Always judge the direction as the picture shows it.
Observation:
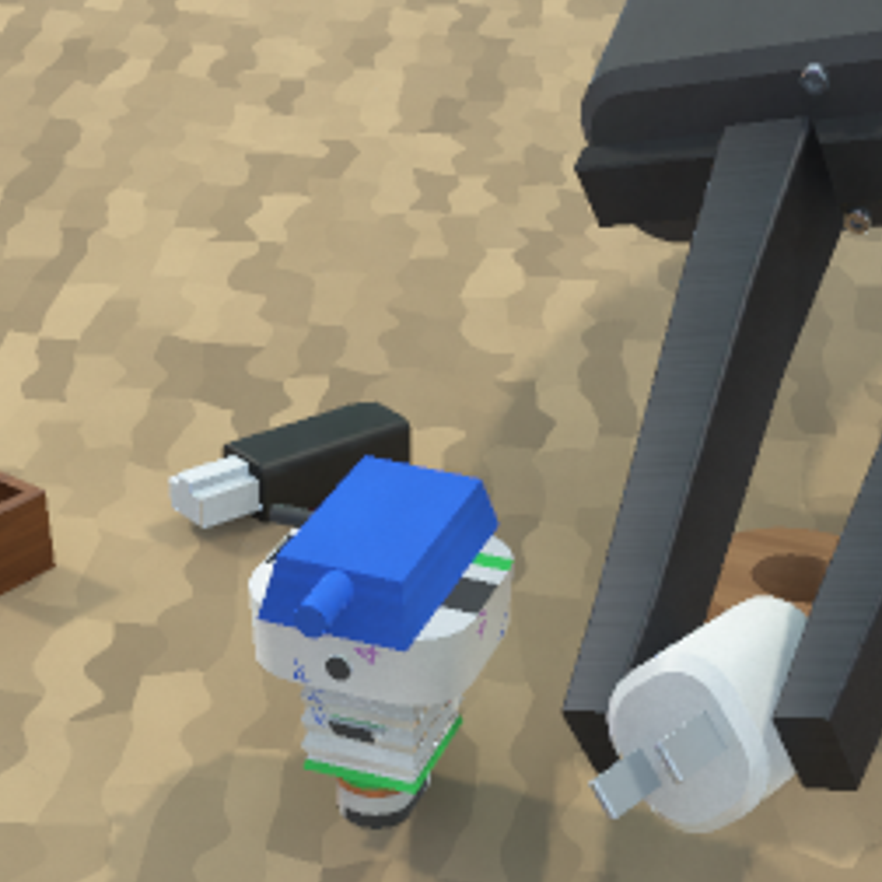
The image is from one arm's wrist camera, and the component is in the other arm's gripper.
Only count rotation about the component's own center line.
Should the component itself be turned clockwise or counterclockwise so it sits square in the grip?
Clockwise

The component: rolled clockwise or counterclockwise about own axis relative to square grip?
Counterclockwise

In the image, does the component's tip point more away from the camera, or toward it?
Toward
